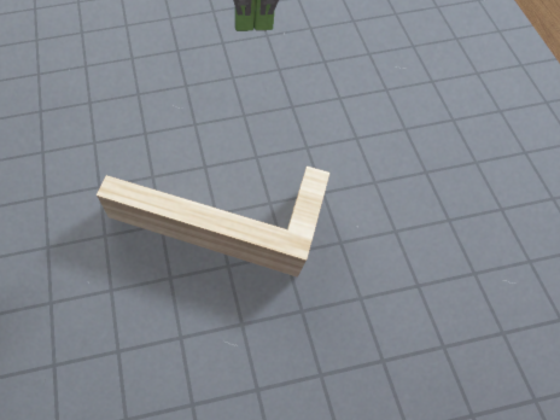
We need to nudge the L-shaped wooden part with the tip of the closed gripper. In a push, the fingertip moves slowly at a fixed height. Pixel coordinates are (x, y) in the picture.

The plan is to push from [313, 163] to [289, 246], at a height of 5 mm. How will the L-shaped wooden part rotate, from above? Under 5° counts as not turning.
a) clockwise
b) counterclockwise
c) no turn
a
